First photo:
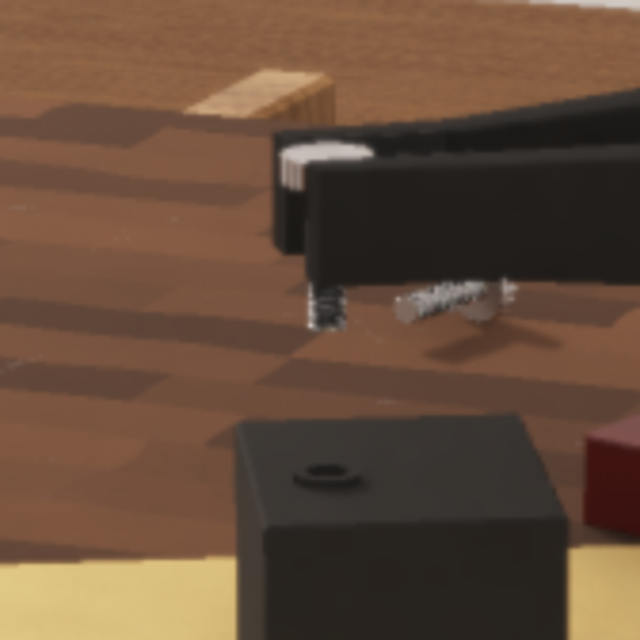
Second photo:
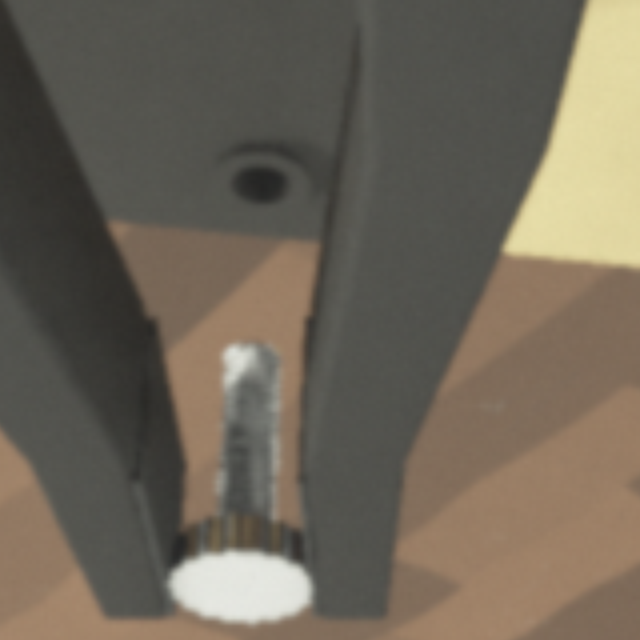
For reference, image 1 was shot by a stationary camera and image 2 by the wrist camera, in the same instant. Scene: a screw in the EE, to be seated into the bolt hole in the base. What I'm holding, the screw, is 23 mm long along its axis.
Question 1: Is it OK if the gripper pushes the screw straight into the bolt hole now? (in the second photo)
Yes. It's lined up and straight, so push it straight in.
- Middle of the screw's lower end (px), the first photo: (327, 327)
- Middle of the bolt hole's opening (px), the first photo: (327, 470)
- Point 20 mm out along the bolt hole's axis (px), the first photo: (326, 322)
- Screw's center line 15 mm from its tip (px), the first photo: (327, 214)
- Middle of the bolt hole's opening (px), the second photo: (261, 185)
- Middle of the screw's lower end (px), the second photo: (253, 356)
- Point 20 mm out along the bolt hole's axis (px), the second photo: (251, 362)
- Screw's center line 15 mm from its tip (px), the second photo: (246, 503)
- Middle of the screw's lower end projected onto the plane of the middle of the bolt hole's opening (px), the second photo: (263, 185)
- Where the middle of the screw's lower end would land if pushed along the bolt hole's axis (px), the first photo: (327, 471)
